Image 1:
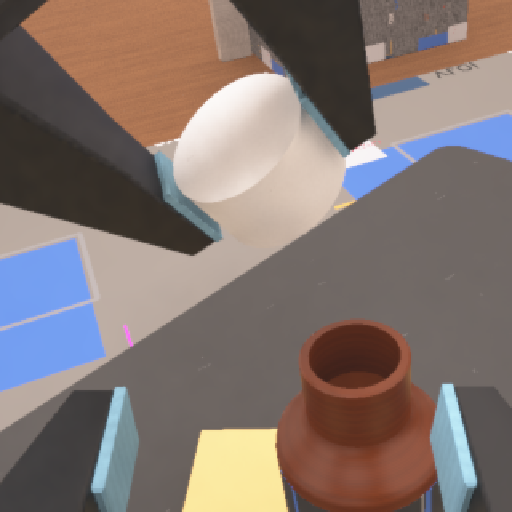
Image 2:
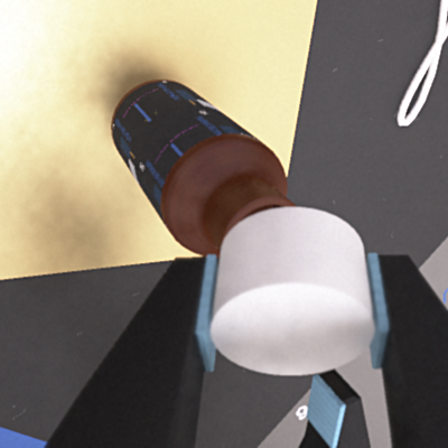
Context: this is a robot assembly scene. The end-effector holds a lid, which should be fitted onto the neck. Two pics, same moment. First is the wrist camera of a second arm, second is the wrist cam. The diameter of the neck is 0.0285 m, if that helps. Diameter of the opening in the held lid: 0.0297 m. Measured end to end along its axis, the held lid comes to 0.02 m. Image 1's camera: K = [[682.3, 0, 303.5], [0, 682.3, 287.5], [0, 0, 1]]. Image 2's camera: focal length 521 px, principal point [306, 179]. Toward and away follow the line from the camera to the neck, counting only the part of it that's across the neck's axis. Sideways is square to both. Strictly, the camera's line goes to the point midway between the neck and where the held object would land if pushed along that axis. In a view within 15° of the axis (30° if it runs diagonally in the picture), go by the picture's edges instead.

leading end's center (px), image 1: [283, 186]
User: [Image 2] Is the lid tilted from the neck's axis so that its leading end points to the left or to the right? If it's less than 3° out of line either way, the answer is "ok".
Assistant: right
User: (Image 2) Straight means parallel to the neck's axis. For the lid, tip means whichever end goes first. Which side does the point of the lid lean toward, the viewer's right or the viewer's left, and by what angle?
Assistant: The viewer's right, 32°
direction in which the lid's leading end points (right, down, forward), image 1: [0.50, 0.43, 0.75]
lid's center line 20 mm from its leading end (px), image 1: [235, 137]
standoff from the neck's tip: 40 mm
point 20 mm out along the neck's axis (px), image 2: [295, 269]
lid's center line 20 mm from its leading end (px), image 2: [293, 332]
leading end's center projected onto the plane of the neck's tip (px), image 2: [228, 190]
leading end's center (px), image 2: [292, 257]
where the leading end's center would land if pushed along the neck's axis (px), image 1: [300, 313]
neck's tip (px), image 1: [354, 354]
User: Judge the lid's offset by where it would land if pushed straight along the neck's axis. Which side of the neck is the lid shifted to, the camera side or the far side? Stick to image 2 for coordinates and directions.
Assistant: The camera side, 22 mm.
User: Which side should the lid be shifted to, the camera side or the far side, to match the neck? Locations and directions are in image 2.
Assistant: The far side, 22 mm.
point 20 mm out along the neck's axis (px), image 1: [349, 292]
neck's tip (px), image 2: [265, 237]
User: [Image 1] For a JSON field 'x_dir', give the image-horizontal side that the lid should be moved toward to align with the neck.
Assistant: right
